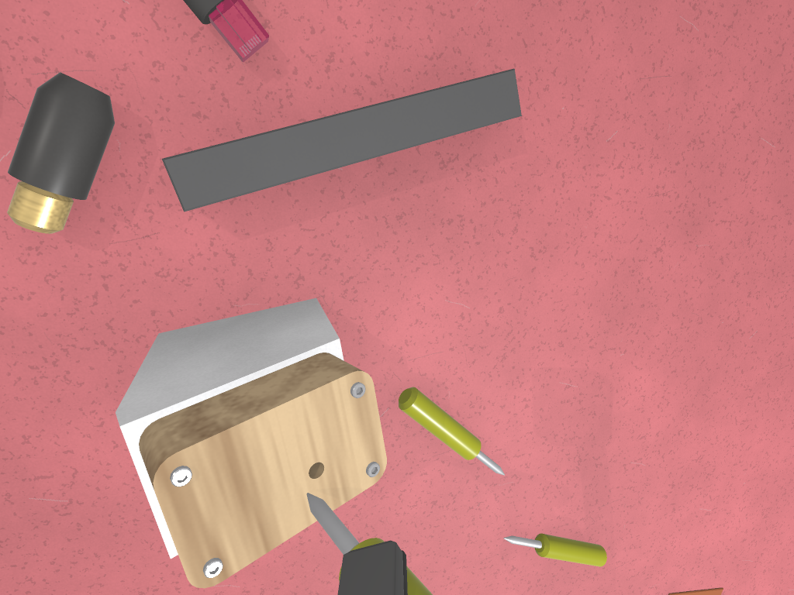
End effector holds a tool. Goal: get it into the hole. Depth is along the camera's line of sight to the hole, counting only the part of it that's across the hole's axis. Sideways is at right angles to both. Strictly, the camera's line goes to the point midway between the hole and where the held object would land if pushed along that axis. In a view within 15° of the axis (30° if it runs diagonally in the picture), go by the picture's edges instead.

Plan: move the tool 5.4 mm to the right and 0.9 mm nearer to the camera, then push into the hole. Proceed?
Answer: Yes. It's already straight, so go ahead.
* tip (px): (307, 493)
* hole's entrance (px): (316, 470)
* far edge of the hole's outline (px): (321, 475)
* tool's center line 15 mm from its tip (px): (334, 528)
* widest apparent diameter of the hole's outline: 19 px
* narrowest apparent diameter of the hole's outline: 13 px
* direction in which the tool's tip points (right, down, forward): [-0.58, -0.18, 0.80]
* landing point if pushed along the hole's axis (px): (303, 488)
